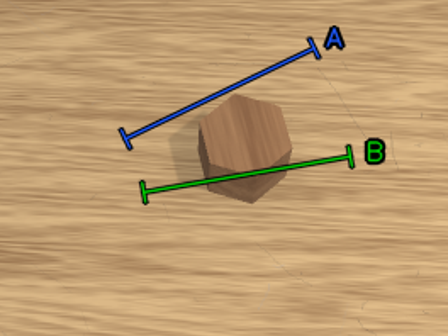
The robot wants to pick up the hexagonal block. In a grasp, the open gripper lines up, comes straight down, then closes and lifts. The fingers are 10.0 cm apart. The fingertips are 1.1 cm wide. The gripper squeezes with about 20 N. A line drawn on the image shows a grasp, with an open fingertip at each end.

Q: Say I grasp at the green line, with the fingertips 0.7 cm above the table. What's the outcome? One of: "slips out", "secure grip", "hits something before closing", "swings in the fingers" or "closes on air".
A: secure grip
